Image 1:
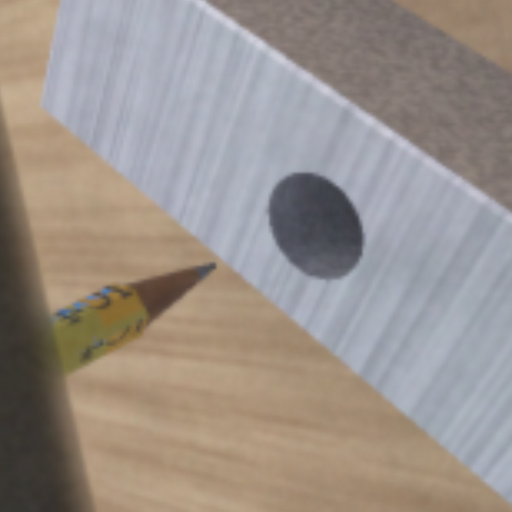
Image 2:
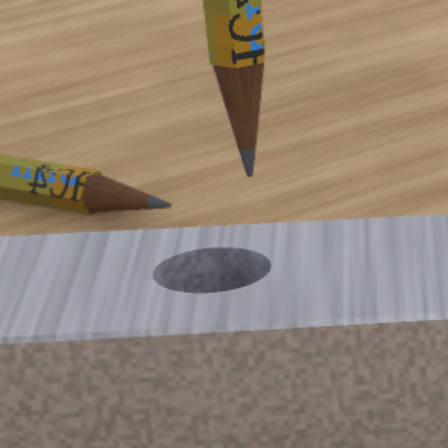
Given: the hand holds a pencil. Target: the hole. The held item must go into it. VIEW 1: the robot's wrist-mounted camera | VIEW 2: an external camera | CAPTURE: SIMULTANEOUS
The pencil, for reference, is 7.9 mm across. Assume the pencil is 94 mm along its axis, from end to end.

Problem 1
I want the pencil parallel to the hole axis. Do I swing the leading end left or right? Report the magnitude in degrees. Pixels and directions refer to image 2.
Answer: 0 degrees

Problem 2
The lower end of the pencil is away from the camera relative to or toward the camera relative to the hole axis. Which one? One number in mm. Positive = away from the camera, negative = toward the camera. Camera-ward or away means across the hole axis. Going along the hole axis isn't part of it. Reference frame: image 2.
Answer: 6
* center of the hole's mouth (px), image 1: [314, 226]
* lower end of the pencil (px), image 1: [214, 265]
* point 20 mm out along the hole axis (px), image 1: [203, 283]
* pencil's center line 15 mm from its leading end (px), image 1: [131, 307]
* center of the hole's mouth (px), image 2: [212, 269]
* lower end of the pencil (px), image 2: [249, 175]
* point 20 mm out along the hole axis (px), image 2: [195, 122]
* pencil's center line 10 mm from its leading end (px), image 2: [242, 102]
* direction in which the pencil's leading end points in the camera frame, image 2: [0.00, 0.89, 0.46]
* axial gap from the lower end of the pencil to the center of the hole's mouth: 10 mm
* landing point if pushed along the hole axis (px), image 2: [257, 248]
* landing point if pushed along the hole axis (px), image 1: [268, 237]
